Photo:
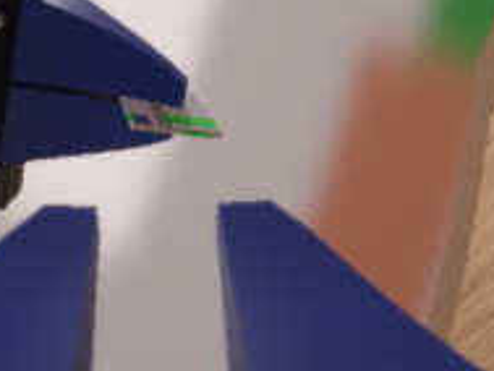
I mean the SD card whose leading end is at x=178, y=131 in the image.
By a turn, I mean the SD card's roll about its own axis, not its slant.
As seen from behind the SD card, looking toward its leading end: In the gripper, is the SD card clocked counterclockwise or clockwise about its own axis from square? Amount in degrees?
0 degrees
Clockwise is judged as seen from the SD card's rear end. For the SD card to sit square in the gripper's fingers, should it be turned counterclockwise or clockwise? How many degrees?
0 degrees
